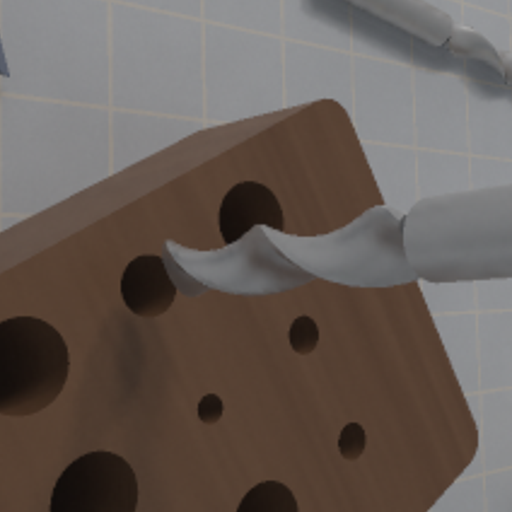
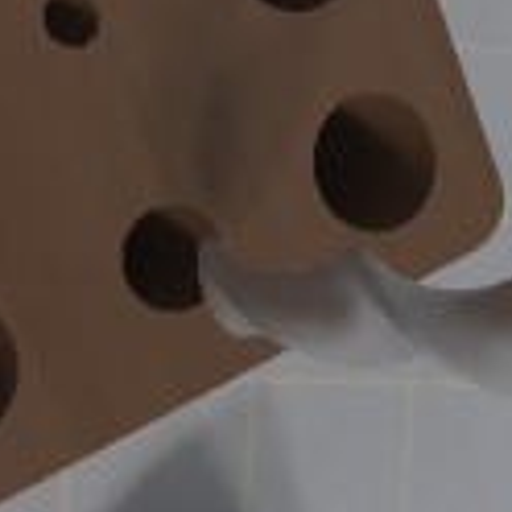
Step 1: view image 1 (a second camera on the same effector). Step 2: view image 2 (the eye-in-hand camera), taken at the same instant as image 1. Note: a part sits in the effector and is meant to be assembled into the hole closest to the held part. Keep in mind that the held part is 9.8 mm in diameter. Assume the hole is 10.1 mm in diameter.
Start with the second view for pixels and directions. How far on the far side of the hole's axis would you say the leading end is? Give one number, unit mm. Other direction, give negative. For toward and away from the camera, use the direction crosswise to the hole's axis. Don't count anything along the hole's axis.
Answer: 0.9
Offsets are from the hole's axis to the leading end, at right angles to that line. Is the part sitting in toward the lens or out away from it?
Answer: out
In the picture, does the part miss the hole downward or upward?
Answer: It misses downward in the picture.
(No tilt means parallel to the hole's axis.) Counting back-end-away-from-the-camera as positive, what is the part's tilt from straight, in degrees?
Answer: 3 degrees
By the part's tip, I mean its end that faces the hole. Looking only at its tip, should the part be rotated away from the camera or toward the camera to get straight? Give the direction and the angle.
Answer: Away from the camera, 3°
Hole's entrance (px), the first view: (149, 285)
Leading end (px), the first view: (180, 269)
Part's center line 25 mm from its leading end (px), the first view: (277, 257)
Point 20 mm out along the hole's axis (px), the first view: (224, 279)
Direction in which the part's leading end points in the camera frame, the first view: [-0.71, 0.11, 0.70]
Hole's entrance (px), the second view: (174, 258)
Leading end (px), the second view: (226, 288)
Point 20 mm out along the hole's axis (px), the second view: (273, 269)
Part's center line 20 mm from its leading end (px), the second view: (348, 305)
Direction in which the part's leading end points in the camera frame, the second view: [-0.68, -0.08, 0.73]
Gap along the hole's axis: 9.9 mm
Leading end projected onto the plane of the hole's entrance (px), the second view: (180, 281)
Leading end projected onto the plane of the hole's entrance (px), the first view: (144, 272)
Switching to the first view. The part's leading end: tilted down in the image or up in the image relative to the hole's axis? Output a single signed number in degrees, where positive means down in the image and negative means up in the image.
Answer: 1
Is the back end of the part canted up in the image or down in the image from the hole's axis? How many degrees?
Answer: 1° up
